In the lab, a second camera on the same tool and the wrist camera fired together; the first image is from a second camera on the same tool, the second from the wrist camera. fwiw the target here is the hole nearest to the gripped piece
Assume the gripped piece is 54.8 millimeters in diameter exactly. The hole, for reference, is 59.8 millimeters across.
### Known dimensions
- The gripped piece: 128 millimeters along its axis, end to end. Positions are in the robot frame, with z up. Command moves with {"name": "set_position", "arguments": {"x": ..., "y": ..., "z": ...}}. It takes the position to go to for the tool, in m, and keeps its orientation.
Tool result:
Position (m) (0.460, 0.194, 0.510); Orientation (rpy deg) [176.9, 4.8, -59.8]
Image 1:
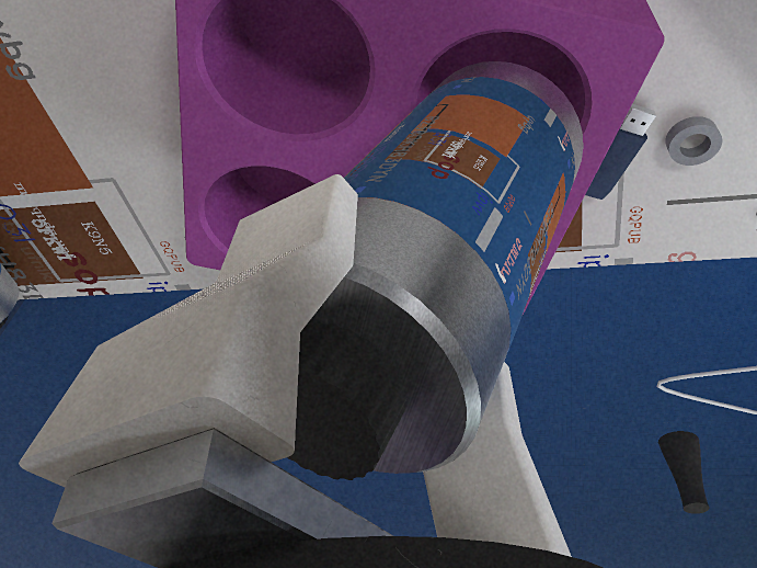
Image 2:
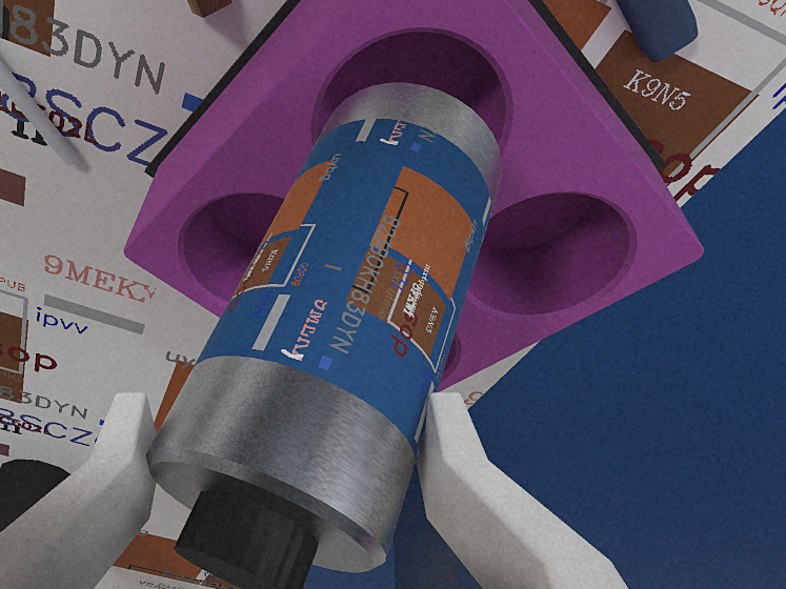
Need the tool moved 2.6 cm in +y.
{"name": "set_position", "arguments": {"x": 0.460, "y": 0.220, "z": 0.510}}
